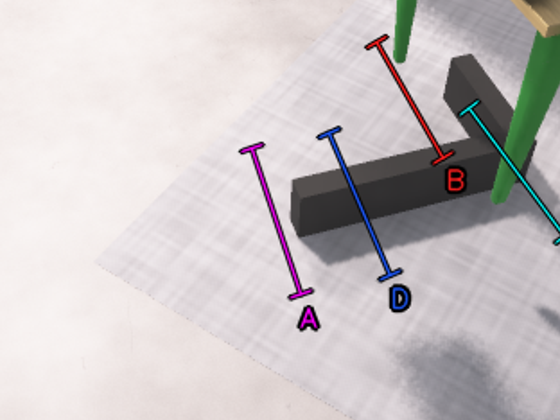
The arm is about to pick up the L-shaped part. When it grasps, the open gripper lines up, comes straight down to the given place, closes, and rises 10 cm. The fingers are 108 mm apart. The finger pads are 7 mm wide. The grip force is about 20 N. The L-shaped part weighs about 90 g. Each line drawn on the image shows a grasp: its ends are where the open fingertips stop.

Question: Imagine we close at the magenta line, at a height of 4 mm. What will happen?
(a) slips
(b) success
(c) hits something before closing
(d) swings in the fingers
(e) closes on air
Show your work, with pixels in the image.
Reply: Open fingertips: [251, 148] and [300, 294]
Way in: clear.
Between the pads: nothing. They close 5 mm to the side of it.
Answer: e
